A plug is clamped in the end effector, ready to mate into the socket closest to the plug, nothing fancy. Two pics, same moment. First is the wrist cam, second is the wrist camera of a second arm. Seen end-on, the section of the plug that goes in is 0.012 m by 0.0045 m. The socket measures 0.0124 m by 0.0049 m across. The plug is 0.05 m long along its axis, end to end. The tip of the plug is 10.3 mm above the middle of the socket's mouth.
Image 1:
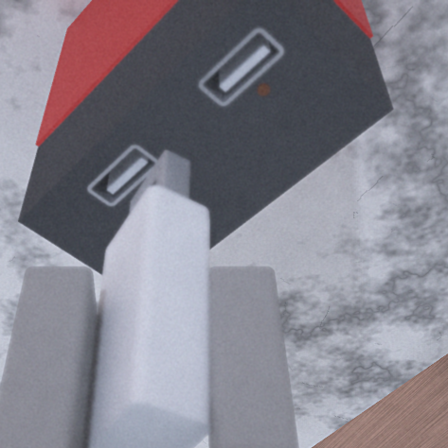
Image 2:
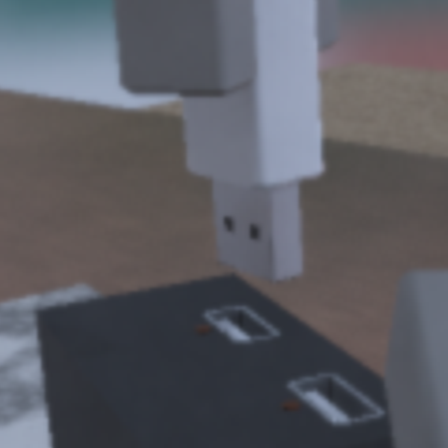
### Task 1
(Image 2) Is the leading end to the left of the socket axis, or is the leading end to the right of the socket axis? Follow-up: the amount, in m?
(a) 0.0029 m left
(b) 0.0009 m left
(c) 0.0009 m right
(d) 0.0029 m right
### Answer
d

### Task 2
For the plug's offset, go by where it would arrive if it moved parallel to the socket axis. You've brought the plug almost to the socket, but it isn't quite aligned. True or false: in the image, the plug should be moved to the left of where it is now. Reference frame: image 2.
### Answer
True

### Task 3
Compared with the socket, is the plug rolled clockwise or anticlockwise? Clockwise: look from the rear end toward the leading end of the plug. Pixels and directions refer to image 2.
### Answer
anticlockwise

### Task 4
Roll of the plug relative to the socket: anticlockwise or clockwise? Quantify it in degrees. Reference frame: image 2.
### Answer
13° anticlockwise

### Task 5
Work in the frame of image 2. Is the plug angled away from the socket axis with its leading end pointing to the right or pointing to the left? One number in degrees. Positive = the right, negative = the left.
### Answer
0

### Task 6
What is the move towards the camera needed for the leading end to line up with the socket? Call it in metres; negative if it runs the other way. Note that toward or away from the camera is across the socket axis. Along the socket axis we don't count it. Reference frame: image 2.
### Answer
-0.0093

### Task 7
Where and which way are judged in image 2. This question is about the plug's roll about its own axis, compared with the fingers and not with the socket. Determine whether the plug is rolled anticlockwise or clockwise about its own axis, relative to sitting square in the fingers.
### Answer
clockwise
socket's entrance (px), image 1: (122, 176)
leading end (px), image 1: (159, 181)
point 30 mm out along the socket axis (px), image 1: (107, 299)
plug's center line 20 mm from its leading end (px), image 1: (153, 267)
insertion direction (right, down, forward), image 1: [0.02, -0.70, 0.71]
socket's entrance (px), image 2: (240, 323)
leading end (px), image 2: (259, 269)
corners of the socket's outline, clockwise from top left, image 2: (207, 313), (240, 307), (275, 334), (240, 341)
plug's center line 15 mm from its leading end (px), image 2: (252, 148)
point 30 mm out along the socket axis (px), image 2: (224, 98)
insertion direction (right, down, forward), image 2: [0.08, 0.95, 0.31]
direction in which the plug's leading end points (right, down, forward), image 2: [0.08, 0.95, 0.31]
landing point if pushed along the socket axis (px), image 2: (264, 347)
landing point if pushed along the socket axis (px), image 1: (162, 144)

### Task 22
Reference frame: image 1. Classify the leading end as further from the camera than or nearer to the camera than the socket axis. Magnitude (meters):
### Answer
0.0075 m nearer

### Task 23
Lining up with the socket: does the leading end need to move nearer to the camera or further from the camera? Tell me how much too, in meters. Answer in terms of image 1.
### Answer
0.0075 m further
